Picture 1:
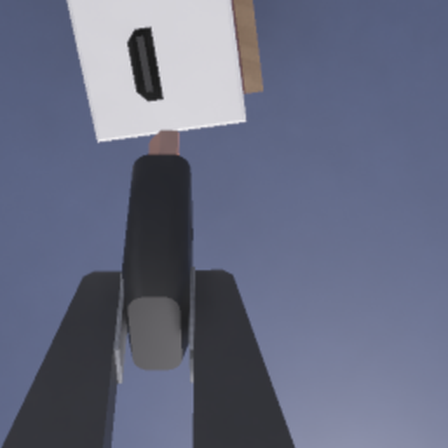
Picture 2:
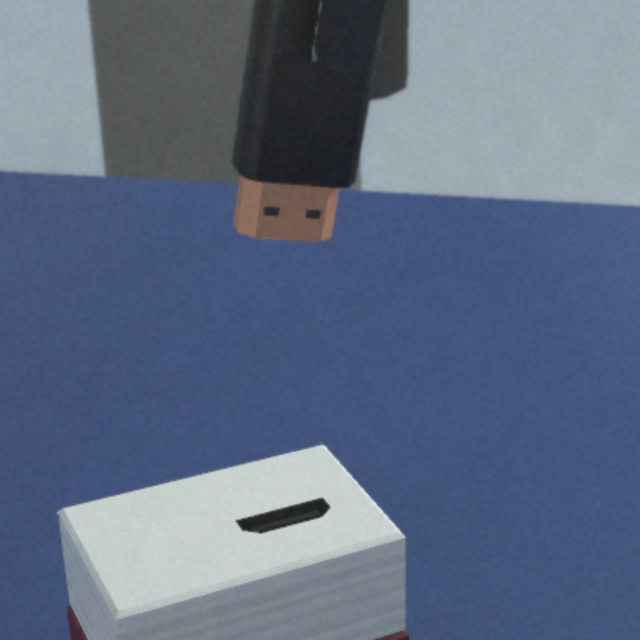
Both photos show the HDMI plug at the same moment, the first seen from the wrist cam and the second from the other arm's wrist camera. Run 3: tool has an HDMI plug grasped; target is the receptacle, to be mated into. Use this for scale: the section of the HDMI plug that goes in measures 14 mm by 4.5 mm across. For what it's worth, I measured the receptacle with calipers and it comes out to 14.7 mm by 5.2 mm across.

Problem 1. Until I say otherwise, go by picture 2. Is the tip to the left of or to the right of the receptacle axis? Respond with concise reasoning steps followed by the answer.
Tip at [283, 235], receptacle at [285, 516]
Gap along the axis ≈ 44.4 mm
Pushed straight in, it lands at [294, 495]
Its miss has a component of 9.2 px to the right
Scale that way ≈ 6.42 px/mm
Offset = 9.2 / 6.42 = 1.4 mm
Final answer: right
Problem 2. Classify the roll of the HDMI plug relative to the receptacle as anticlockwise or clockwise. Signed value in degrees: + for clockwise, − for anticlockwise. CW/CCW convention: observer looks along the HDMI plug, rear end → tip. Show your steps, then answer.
Across its tip, its midline runs from [236, 232] to [330, 237]
Matched to the receptacle, that would run from [238, 234] to [327, 235]
So it's rolled about 7° clockwise
Final answer: +7
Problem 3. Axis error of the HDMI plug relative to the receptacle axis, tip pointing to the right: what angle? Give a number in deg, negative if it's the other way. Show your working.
Tip at [283, 235]
20 mm back along its center line: [305, 100]
If it were straight, that would be at [278, 99]
The difference has a component of 26.7 px to the right
At about 7.28 px/mm, that's 26.7 / 7.28 = 3.7 mm
Its rear end leans asin(3.7 / 20) = 11° that way, so its tip points to the left
Final answer: -11
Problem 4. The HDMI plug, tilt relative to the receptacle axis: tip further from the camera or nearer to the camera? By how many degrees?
nearer, 2°
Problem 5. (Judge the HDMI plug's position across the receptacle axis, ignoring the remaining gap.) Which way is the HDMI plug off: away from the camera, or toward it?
away
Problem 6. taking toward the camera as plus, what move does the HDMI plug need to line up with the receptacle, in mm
+5.9 mm
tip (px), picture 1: [165, 167]
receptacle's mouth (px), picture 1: [144, 65]
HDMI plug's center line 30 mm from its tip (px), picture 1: [158, 291]
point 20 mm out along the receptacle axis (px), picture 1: [139, 99]
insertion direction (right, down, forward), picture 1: [-0.02, -0.52, 0.86]
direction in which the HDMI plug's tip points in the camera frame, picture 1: [-0.01, -0.67, 0.75]
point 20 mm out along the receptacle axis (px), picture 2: [280, 403]
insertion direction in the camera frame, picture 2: [-0.03, 0.88, 0.47]
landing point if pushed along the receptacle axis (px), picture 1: [172, 79]
